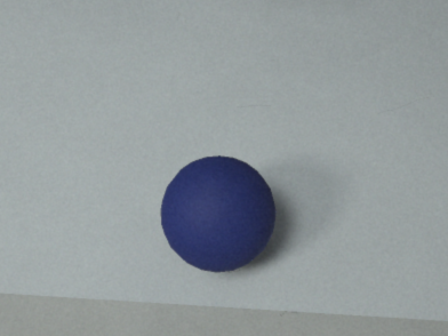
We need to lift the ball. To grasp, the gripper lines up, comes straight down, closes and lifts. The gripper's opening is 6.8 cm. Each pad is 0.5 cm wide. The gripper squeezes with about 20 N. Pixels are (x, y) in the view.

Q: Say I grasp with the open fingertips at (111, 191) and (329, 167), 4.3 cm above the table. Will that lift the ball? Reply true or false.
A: false
